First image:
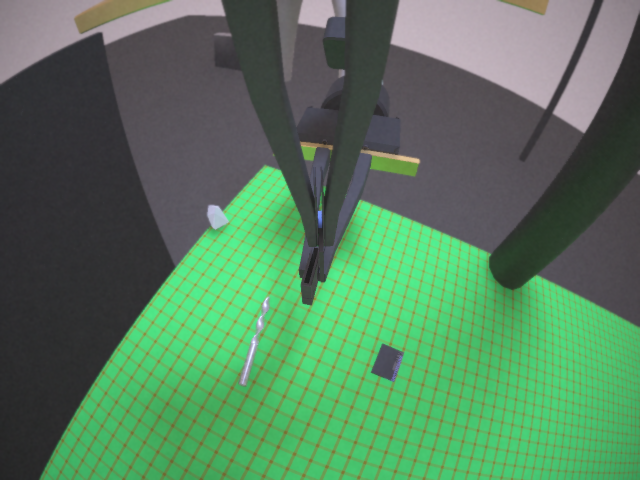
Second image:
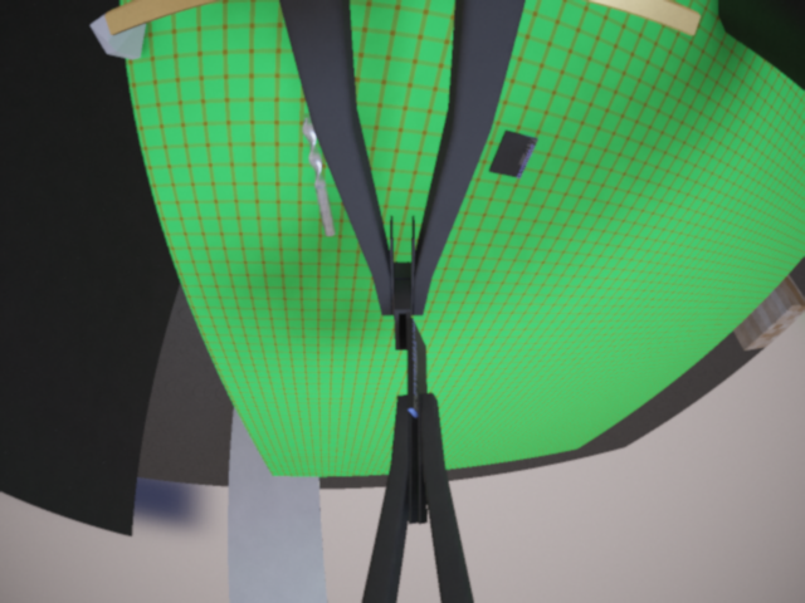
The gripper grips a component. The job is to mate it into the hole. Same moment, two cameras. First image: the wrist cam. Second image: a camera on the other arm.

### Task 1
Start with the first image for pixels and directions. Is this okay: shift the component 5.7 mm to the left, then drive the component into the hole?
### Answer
No. Swing the component's back end 6° further from the camera, pivoting on its leading end. Turn it 14° clockwise, as seen from its back end. Then make that move, and push it straight in.
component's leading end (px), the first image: (321, 263)
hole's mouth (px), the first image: (311, 264)
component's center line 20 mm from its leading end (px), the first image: (321, 243)
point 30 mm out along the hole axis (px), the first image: (310, 230)
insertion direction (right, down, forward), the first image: [0.00, 0.63, 0.78]
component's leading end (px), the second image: (417, 333)
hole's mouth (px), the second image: (402, 332)
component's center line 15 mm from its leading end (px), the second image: (418, 371)
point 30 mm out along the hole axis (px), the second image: (402, 407)
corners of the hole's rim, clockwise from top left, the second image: (398, 313), (406, 313), (405, 349), (399, 349)
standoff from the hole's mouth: 1.3 mm
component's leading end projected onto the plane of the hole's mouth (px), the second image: (417, 330)
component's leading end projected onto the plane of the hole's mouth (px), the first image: (321, 264)
